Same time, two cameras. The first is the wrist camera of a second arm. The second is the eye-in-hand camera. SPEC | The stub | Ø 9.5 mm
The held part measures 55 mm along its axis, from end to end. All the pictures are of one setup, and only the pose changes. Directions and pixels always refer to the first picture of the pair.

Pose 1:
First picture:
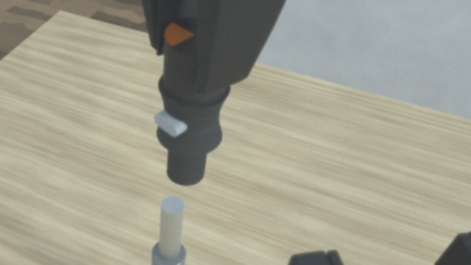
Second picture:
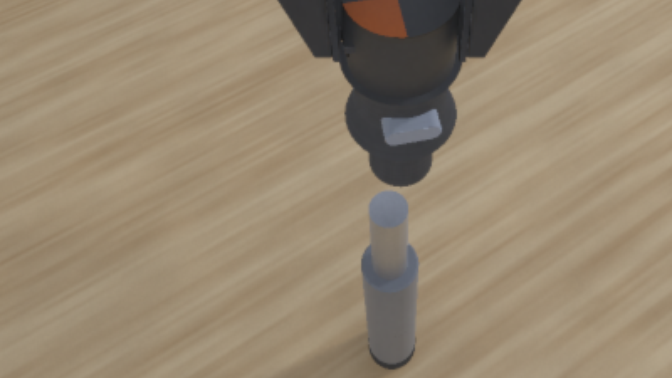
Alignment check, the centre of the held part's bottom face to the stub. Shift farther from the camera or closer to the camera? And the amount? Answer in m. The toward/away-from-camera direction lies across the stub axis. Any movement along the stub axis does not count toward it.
0.0008 m farther
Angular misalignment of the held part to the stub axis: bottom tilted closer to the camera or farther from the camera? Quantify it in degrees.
0°

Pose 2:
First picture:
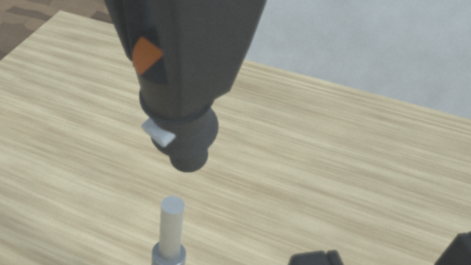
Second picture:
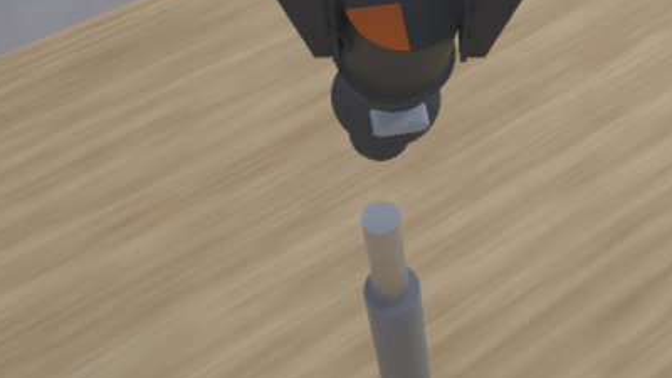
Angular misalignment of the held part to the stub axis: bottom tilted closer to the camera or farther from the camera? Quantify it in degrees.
18° farther

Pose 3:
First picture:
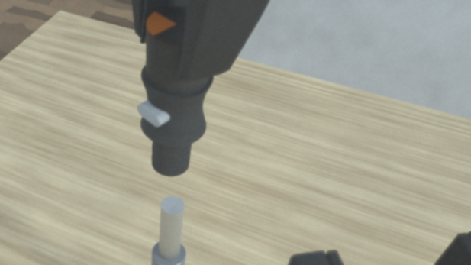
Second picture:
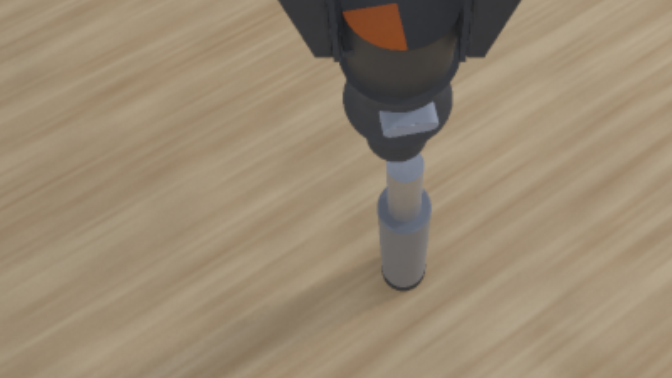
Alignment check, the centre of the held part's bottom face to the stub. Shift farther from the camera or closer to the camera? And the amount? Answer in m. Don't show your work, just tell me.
0.0010 m closer
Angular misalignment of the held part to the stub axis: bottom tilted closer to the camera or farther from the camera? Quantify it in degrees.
1° farther
